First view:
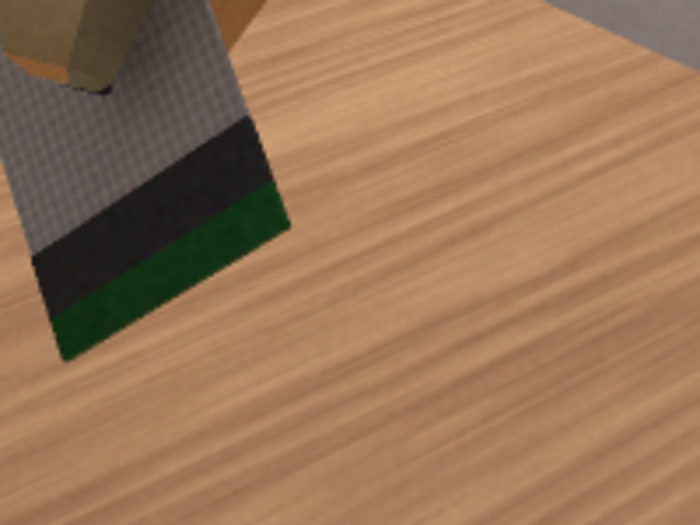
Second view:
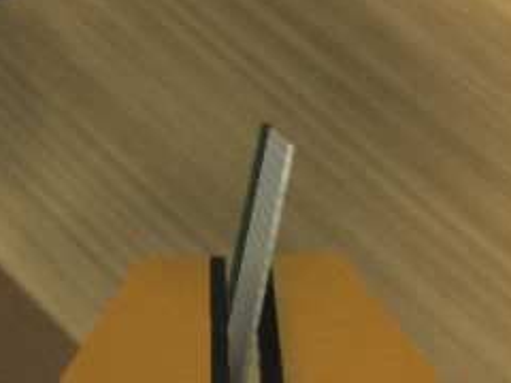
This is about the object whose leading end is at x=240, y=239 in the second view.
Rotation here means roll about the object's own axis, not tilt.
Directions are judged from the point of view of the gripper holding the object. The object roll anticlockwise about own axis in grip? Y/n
No

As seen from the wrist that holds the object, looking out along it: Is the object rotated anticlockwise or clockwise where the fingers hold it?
Clockwise
